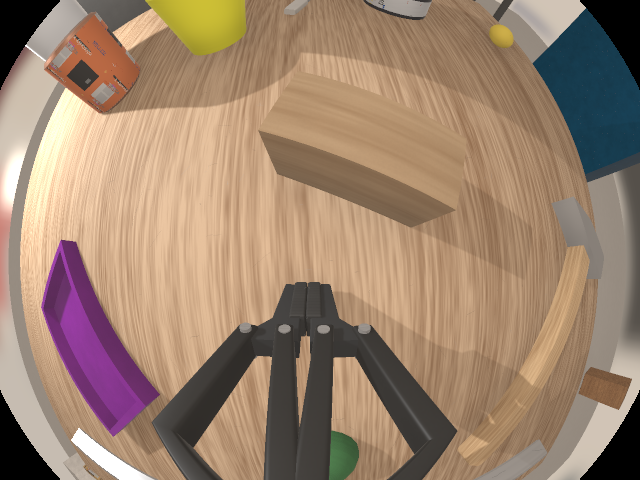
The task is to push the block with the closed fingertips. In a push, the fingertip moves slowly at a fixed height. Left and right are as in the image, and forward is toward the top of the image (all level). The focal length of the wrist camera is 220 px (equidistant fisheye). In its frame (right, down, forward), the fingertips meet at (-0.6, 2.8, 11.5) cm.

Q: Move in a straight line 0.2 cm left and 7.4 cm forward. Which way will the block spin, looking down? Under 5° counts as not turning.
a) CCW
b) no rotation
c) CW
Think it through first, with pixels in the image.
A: The push goes from (308, 291) to (304, 161).
In the image, it goes mostly up.
The center of mass is at (363, 152). Projected to the push's height, it's at (357, 168).
The push's line passes left of the center of mass.
Pushing up, left of the center of mass, turns it clockwise.
Answer: c

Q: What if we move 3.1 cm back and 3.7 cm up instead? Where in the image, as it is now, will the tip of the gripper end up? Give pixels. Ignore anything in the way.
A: (305, 377)
